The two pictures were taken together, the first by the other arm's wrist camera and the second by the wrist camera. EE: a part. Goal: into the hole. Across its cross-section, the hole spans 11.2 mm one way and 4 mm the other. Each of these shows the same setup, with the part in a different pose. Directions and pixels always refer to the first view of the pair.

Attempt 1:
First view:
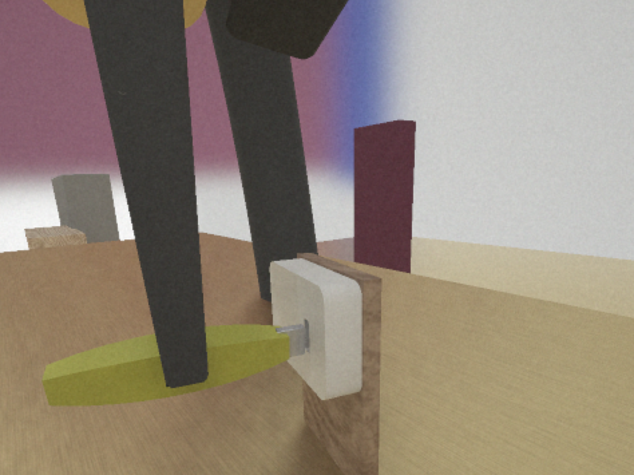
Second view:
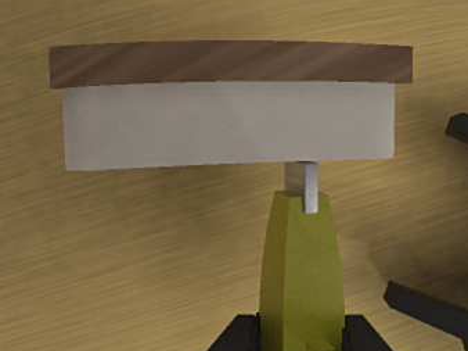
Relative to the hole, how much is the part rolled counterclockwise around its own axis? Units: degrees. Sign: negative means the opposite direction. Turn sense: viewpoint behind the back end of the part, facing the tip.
-8
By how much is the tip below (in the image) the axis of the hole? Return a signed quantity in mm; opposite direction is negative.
+0.9
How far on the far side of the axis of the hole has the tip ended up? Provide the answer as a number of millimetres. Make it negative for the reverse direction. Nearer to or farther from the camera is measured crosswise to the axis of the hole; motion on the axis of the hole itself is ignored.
-2.6

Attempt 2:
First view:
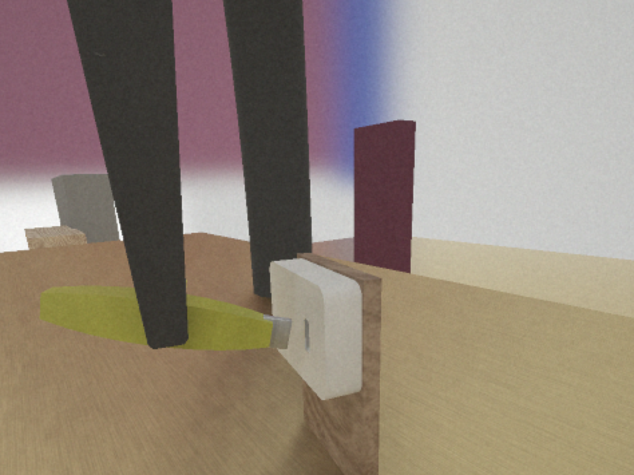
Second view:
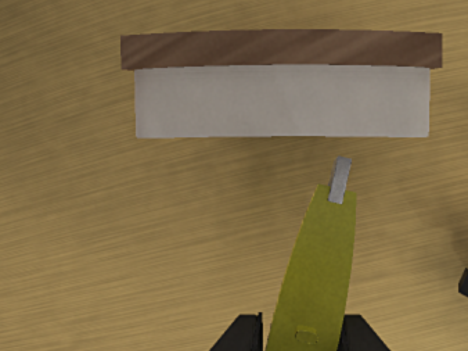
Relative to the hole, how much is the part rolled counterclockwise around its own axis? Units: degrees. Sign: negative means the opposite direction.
0
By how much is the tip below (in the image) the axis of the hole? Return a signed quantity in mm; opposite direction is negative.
-1.5
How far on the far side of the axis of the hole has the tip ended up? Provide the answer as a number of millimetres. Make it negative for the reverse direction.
-0.6

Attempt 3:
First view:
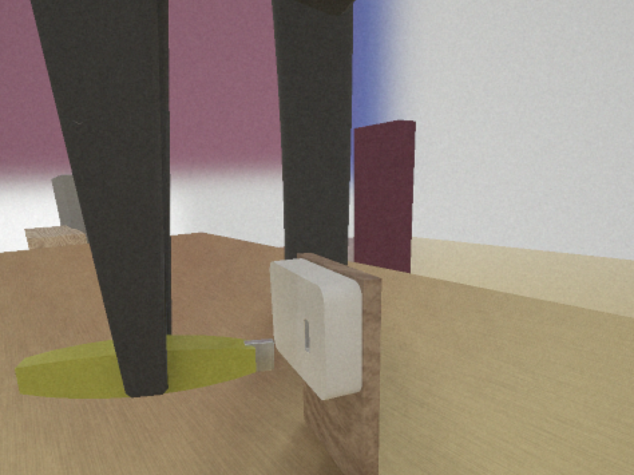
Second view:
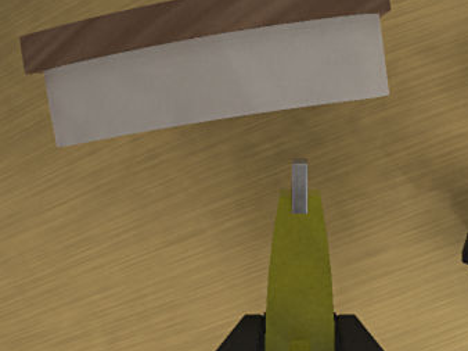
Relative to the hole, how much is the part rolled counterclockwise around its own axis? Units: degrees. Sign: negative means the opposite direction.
0
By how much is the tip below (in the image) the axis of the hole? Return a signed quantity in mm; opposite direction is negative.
+4.0
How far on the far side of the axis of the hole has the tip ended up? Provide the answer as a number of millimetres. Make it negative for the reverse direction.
+2.5

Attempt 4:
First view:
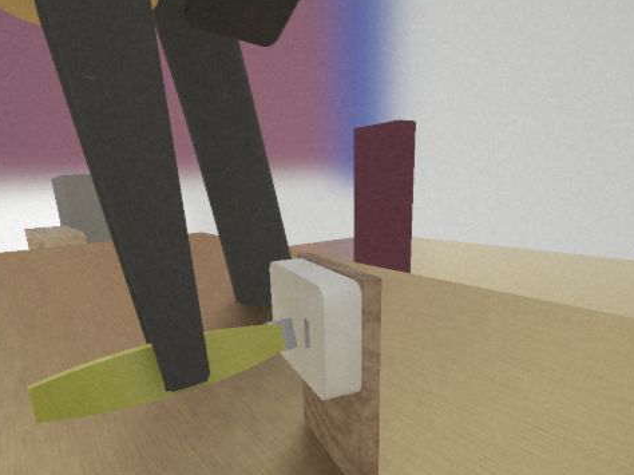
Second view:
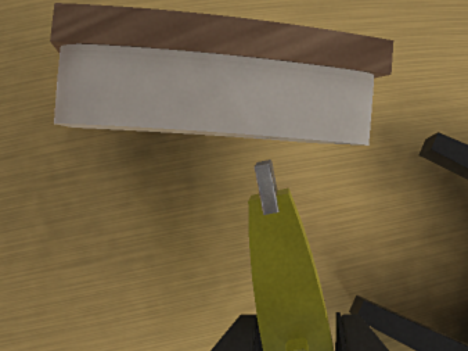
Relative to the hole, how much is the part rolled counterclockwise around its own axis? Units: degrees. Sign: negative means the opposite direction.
+17
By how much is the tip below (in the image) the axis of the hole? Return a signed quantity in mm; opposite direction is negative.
-2.0

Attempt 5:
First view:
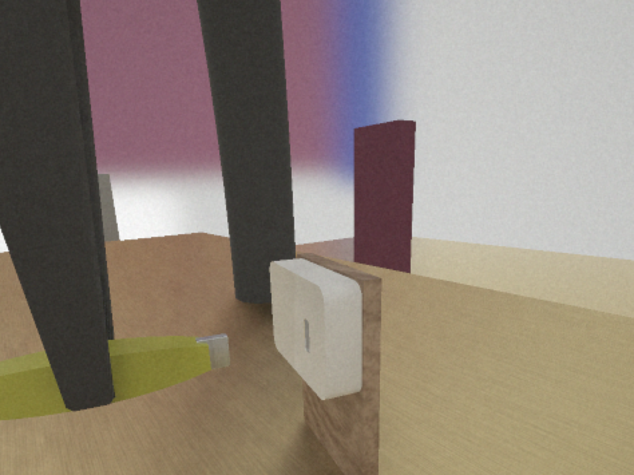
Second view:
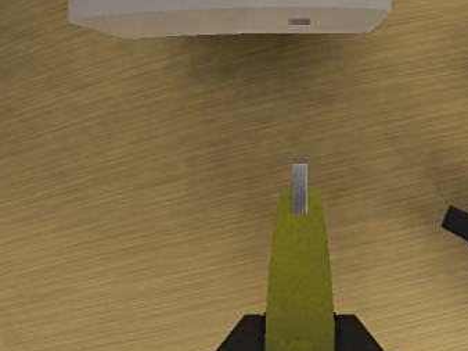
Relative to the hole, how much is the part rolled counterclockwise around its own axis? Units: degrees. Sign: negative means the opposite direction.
0
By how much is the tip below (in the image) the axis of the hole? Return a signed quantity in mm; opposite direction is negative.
0.0
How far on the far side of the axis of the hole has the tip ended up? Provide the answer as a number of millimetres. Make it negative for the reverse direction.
0.0

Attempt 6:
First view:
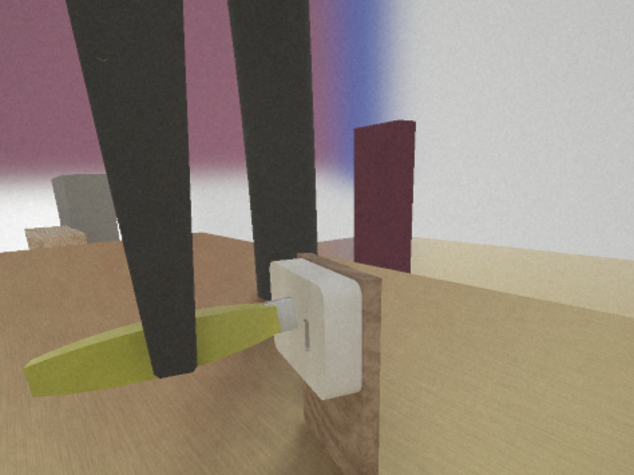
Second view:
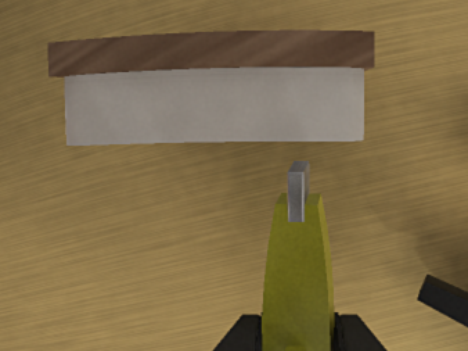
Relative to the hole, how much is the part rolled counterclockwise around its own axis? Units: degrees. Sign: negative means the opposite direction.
+6
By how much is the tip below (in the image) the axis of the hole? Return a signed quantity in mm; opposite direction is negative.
-8.3
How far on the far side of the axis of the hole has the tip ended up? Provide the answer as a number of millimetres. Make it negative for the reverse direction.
-6.8
